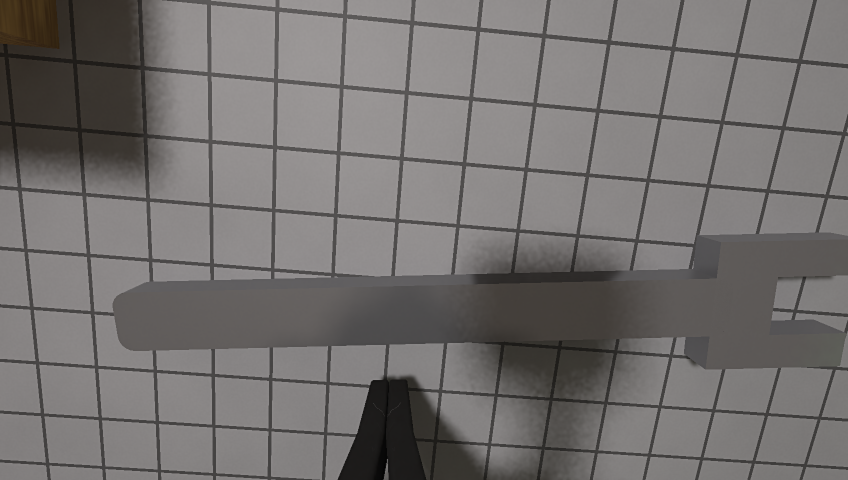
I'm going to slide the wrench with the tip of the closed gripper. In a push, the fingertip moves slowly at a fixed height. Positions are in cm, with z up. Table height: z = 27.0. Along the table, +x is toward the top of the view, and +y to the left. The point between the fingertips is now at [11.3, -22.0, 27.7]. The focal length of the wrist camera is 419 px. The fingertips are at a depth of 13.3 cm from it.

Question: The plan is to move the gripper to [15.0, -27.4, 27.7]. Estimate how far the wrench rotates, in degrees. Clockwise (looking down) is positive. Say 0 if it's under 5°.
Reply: 0
